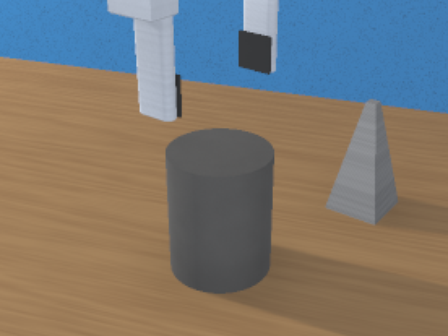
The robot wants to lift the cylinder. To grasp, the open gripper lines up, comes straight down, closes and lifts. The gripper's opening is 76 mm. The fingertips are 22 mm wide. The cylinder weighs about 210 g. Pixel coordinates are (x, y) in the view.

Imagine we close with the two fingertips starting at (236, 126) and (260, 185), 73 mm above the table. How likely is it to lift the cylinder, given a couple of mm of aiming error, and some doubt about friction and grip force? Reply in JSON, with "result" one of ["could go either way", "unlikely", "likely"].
{"result": "likely"}
